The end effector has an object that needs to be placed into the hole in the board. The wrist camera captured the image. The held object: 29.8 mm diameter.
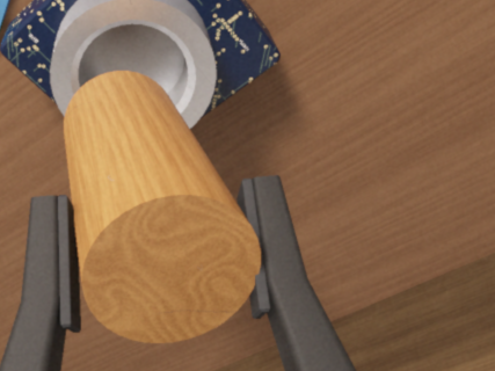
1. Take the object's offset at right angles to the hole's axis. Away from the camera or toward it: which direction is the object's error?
Away from the camera.
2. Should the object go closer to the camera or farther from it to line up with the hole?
Closer
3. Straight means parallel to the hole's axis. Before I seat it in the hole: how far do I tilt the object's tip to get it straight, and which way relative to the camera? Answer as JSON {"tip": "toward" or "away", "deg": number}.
{"tip": "toward", "deg": 10}
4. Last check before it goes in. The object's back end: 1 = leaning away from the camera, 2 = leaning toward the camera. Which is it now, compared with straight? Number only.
2
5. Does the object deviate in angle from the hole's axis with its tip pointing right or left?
left
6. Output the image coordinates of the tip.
(120, 126)
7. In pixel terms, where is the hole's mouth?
(133, 80)
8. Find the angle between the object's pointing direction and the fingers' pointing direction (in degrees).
41
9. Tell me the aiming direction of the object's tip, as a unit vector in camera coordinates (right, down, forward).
[-0.16, -0.49, 0.86]
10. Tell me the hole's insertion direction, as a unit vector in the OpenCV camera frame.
[-0.02, -0.64, 0.77]
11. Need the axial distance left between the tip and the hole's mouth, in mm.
20
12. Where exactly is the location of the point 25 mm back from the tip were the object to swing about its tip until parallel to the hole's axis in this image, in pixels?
(120, 184)
